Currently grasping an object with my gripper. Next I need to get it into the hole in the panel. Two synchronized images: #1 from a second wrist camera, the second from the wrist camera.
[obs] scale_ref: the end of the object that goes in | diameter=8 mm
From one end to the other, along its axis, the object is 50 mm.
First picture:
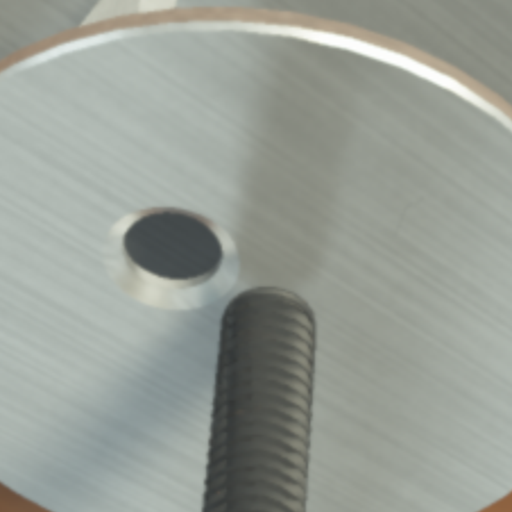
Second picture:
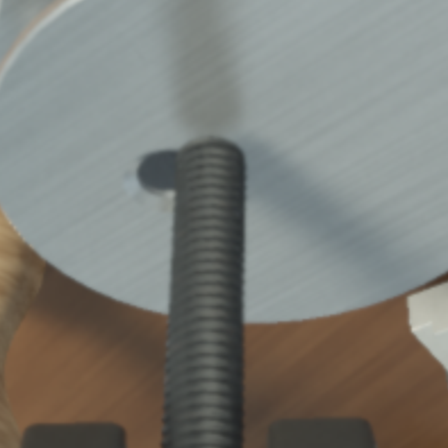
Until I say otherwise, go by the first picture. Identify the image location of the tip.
(269, 320)

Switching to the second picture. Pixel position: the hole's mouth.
(172, 181)

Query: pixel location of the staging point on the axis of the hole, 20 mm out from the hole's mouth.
(173, 320)

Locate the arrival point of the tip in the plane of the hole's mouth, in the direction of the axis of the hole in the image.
(210, 135)

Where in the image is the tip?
(211, 158)

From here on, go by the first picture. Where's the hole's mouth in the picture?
(171, 260)

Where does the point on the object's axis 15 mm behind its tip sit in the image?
(258, 456)

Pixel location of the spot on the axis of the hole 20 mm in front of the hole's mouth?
(145, 450)

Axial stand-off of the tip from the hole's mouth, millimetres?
3.4 mm

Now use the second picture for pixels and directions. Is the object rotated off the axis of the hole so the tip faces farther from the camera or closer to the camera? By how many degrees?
farther, 1.1°

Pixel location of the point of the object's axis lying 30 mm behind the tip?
(204, 381)

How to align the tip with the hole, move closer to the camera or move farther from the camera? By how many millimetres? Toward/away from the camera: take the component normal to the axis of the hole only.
farther, 7.5 mm

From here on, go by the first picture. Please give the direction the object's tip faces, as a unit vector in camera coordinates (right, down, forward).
[0.06, -0.82, 0.57]

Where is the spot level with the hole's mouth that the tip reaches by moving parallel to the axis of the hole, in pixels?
(271, 289)

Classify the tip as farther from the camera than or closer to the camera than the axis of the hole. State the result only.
farther
